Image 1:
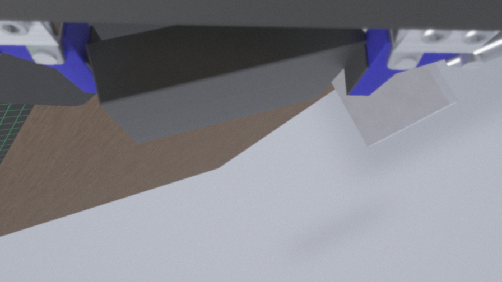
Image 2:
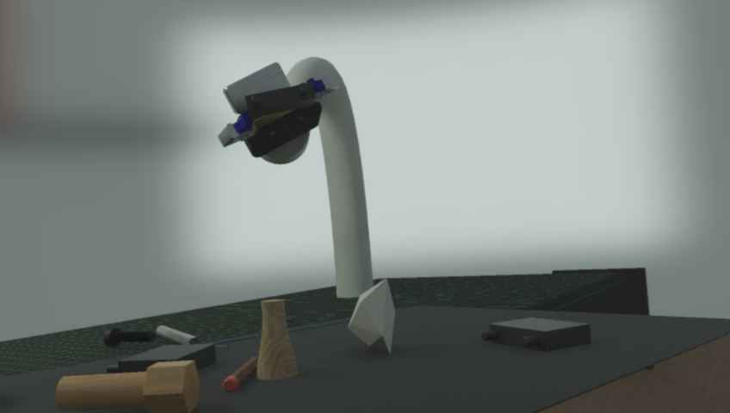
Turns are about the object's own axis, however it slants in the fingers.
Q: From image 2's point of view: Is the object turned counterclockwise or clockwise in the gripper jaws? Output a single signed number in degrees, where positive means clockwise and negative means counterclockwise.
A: +16
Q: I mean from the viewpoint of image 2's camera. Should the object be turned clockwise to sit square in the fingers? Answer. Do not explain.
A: No
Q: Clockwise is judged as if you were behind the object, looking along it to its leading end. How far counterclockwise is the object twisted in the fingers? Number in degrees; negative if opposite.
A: +16
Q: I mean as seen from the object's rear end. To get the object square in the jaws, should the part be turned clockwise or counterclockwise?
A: Clockwise
